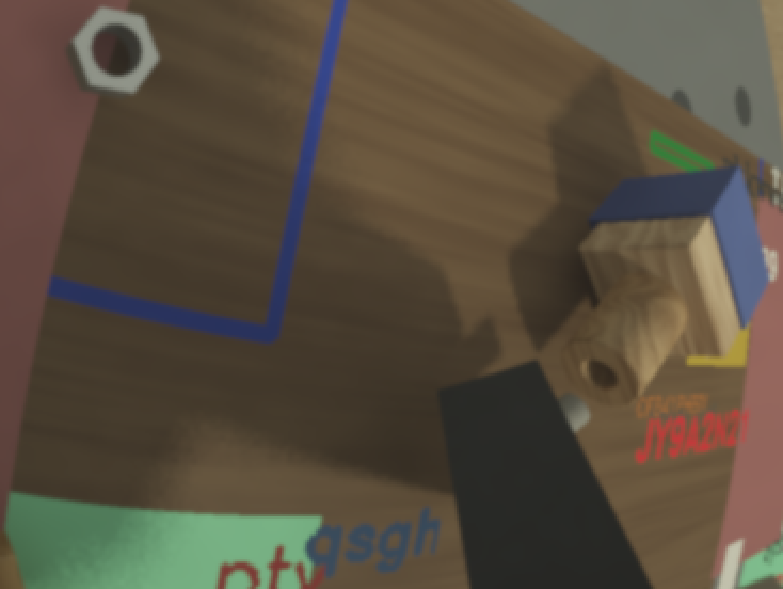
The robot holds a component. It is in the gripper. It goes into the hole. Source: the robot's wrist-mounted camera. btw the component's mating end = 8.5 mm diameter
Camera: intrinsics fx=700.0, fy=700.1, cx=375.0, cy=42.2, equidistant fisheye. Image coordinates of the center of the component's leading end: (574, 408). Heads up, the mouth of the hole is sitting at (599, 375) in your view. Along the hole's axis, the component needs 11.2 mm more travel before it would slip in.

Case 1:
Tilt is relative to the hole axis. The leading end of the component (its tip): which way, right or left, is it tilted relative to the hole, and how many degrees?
Right, 10°
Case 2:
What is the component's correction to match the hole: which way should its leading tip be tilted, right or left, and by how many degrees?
Left, 10 degrees
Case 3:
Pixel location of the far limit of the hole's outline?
(592, 383)
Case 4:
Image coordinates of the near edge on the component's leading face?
(581, 399)
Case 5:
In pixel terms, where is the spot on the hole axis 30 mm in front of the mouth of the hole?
(525, 466)
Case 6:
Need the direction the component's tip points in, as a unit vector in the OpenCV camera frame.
[0.80, -0.24, 0.56]
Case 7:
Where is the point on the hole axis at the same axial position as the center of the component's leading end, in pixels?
(574, 407)
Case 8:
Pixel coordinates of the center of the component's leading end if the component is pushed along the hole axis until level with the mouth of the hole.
(599, 375)
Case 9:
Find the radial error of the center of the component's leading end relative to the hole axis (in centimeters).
0.03 cm
